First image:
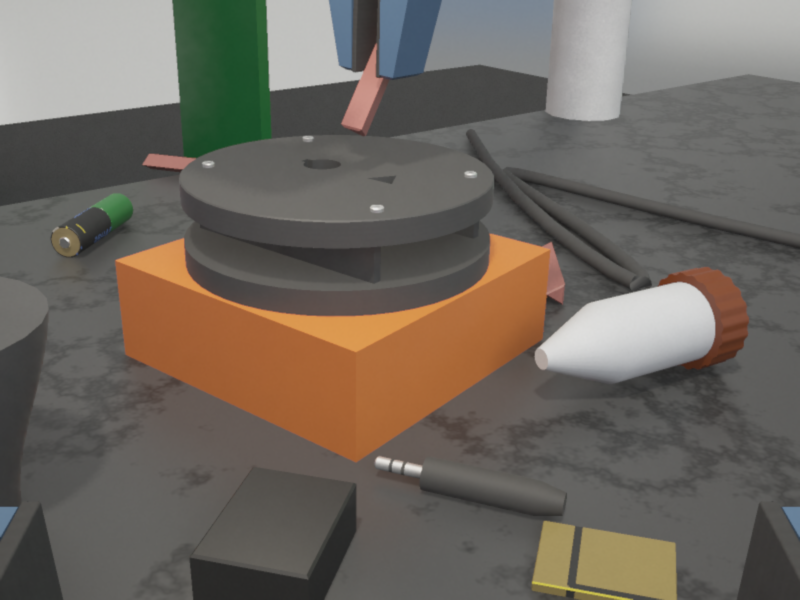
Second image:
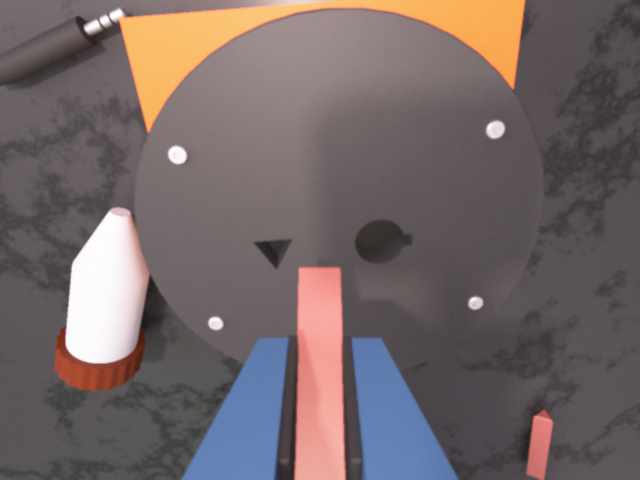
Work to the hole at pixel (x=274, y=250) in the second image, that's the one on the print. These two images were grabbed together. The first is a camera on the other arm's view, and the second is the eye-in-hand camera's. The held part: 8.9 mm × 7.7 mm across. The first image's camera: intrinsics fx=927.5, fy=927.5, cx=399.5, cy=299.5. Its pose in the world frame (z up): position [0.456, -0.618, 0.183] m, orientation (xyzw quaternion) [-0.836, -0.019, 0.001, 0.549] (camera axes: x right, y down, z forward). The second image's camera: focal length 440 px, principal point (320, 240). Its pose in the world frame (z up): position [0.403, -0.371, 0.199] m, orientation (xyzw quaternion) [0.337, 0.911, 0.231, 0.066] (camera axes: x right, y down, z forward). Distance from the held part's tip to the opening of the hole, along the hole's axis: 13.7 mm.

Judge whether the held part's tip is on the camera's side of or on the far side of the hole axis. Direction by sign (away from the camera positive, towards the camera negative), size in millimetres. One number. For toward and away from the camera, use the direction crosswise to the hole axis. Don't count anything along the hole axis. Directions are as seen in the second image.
-2.7
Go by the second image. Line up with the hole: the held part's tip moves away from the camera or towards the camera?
Away
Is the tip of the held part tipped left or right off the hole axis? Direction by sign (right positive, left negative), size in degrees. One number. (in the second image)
0
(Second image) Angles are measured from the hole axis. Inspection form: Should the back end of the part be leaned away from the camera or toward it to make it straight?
The back end should be leaned 32° toward the camera.
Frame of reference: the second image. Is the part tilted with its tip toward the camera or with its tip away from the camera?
It's tilted 32° with its tip toward the camera.
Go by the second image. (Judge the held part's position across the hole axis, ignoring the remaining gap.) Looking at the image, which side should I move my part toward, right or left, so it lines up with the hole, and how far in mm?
Left, 10.9 mm
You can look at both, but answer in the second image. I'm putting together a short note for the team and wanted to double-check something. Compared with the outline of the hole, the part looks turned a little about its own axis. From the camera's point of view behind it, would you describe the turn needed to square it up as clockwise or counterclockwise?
Counterclockwise
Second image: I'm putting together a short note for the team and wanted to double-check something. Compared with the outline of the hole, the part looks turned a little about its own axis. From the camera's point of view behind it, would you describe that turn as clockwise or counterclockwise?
Clockwise
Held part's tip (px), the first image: (355, 131)
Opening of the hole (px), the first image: (385, 179)
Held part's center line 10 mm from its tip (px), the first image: (367, 102)
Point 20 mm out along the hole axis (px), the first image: (385, 116)
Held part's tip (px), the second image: (319, 270)
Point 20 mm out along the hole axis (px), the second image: (268, 296)
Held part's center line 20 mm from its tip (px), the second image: (319, 360)
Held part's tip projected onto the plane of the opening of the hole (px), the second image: (317, 242)
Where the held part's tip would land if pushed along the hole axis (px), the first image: (355, 173)
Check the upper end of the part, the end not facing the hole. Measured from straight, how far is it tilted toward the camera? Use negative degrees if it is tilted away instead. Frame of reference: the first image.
-23°
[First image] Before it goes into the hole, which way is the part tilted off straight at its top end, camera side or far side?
Far side
